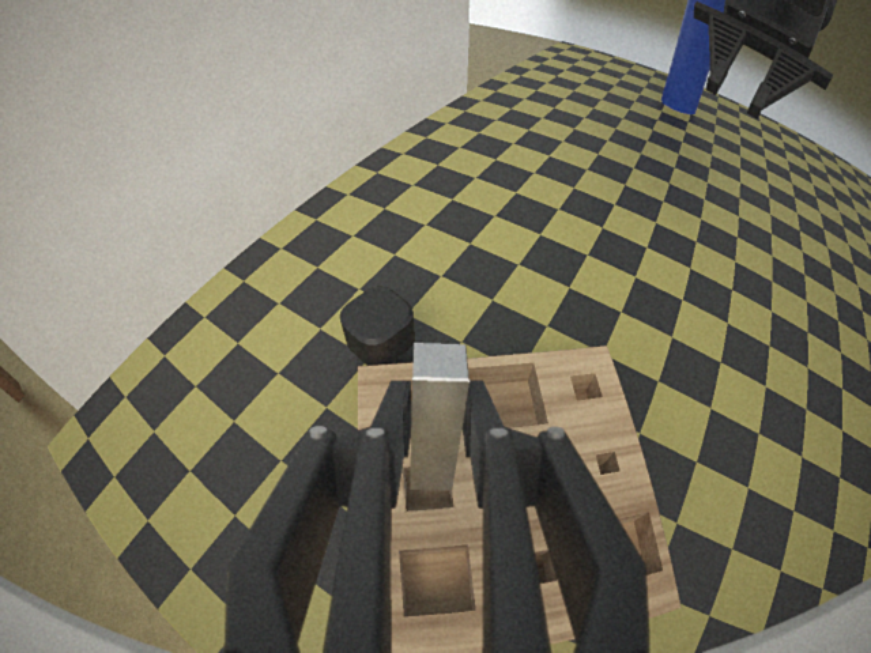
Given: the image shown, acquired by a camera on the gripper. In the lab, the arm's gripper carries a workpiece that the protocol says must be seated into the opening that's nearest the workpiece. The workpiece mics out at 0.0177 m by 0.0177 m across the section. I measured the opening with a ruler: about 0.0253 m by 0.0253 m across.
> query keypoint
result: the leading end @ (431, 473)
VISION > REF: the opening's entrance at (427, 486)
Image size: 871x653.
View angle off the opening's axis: 16°
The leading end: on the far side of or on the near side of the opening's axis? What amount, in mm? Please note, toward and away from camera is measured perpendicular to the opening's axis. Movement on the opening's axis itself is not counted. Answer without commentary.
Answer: Near side, 8.0 mm
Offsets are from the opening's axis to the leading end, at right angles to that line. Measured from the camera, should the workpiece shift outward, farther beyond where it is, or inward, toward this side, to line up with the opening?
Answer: Outward
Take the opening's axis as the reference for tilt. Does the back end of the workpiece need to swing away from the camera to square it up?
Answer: No
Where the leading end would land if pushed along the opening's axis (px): (432, 500)
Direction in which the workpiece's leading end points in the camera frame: [-0.06, 0.80, 0.60]
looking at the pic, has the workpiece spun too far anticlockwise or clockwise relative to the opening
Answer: clockwise
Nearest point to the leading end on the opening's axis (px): (425, 457)
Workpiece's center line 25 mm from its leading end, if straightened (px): (430, 453)
